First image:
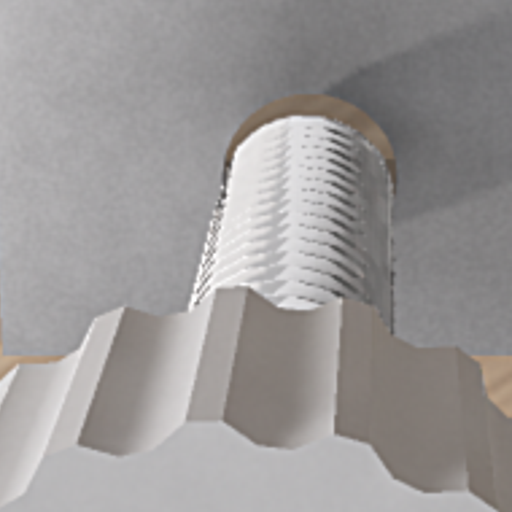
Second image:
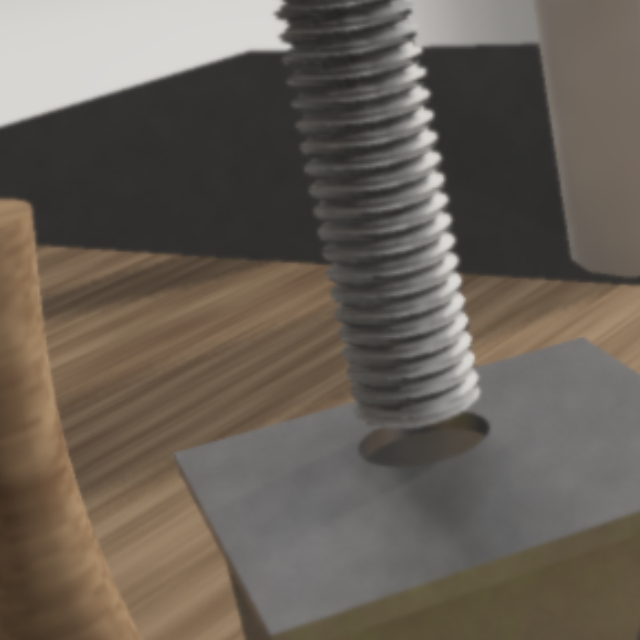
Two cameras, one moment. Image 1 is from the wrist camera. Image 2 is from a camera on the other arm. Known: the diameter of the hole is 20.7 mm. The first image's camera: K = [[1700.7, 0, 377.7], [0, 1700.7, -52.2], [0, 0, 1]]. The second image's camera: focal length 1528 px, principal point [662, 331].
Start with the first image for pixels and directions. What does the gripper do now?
It's lined up and straight, so slide it straight in.
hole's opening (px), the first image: [309, 177]
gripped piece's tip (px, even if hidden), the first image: [307, 193]
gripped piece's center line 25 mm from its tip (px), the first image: [296, 283]
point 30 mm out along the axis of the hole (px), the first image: [296, 281]
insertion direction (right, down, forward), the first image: [0.01, -0.22, 0.98]
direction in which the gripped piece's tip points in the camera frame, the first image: [0.01, -0.22, 0.98]
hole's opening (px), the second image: [424, 437]
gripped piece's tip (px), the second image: [418, 404]
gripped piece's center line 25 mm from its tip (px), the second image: [389, 250]
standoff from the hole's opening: 5.8 mm
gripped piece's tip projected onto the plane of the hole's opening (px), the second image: [424, 437]
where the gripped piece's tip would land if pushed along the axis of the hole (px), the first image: [309, 175]
